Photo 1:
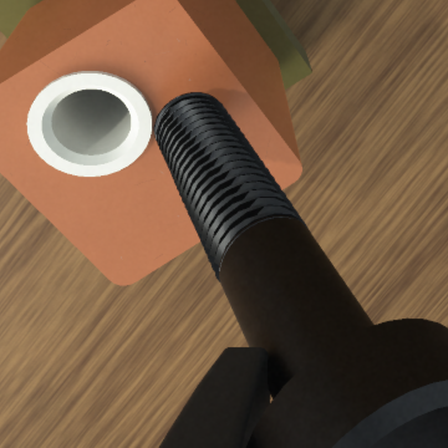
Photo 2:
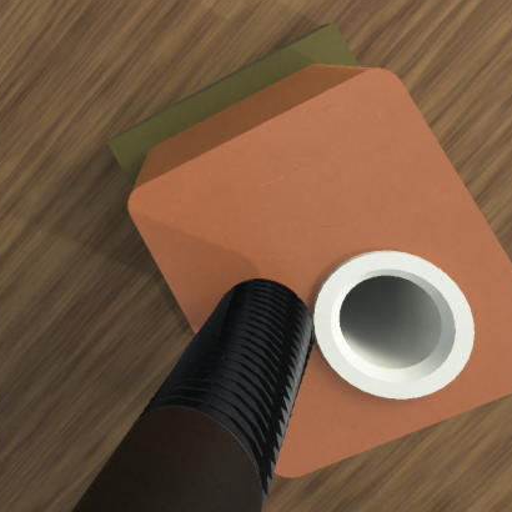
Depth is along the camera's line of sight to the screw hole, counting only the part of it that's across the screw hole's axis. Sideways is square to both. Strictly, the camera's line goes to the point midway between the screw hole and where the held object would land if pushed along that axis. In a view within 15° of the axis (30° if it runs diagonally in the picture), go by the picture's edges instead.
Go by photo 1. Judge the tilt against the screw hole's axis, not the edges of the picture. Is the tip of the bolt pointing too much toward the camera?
No
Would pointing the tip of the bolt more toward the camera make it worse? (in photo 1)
No
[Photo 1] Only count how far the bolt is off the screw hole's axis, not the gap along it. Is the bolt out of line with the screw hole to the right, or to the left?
right
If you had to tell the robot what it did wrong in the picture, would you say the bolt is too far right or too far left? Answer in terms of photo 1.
I'd say it's too far right.
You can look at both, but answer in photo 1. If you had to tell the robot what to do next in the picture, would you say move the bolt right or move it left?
I'd say move it left.
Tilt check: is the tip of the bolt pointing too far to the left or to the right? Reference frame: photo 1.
left
